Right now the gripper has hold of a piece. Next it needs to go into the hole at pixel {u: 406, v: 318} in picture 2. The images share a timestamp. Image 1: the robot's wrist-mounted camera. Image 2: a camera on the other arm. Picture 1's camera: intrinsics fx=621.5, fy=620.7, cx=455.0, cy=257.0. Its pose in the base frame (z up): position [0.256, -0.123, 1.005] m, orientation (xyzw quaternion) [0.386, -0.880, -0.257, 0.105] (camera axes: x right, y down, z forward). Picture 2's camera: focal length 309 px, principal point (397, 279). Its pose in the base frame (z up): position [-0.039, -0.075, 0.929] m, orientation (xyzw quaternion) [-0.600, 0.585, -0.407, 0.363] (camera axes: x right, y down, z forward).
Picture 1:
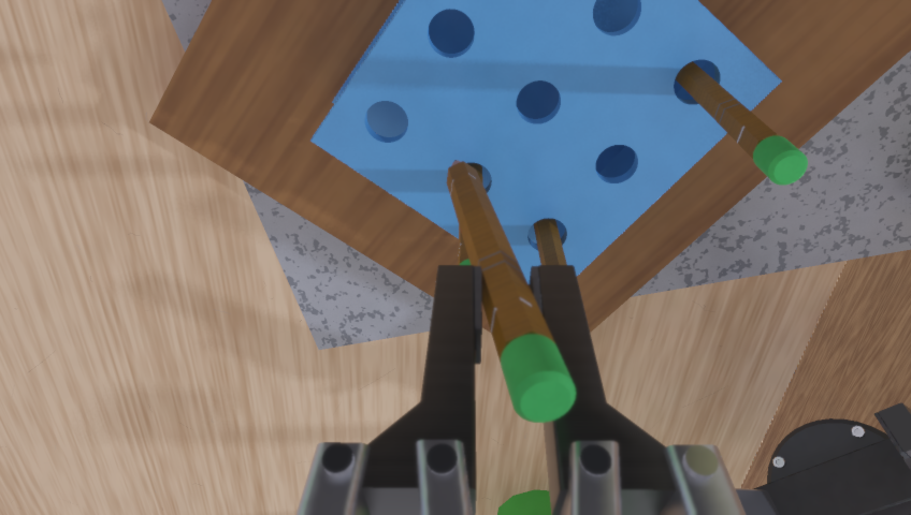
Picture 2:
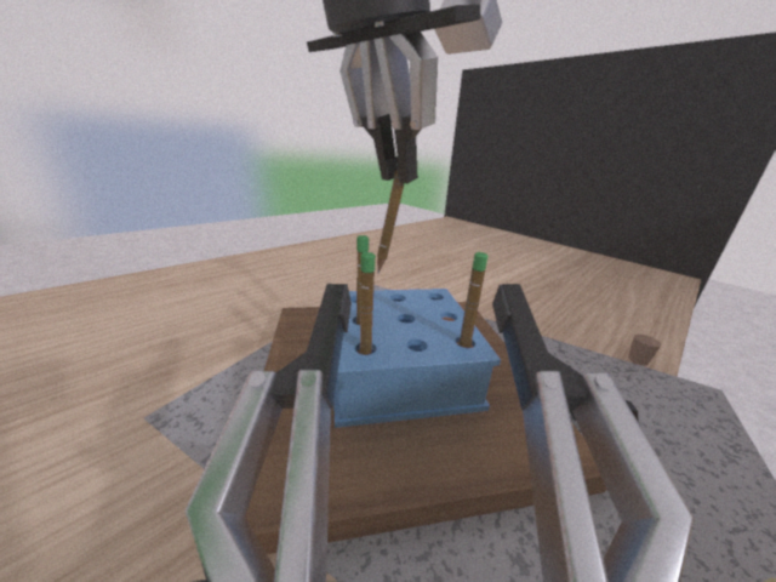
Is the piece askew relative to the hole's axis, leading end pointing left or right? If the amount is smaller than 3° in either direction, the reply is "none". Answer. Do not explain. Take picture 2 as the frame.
Left
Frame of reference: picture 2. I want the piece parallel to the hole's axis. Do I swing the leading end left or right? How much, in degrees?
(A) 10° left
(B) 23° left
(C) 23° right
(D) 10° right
D
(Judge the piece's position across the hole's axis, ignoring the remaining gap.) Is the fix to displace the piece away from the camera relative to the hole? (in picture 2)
No
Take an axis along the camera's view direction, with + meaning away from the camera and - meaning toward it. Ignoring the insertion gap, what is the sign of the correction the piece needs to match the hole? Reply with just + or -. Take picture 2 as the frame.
-
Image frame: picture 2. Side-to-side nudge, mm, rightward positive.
26.1 mm
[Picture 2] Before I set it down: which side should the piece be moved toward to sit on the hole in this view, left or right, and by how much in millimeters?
Right, 26.1 millimeters
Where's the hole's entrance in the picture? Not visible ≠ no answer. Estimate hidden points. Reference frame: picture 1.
(538, 102)
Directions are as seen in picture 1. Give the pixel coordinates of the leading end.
(455, 161)
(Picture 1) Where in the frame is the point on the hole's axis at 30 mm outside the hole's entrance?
(548, 134)
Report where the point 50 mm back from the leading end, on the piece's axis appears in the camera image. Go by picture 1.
(479, 224)
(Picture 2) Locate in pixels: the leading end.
(378, 273)
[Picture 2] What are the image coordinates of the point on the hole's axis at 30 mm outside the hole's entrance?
(409, 286)
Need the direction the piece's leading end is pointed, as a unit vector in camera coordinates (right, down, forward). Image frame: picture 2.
[-0.23, 0.89, 0.40]
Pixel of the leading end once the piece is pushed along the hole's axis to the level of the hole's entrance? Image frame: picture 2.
(376, 308)
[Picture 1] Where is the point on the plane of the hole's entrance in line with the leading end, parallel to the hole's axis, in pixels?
(456, 122)
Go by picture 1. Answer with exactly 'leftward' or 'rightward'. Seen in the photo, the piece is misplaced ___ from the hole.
leftward
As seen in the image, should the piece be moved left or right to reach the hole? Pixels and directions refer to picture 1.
Right
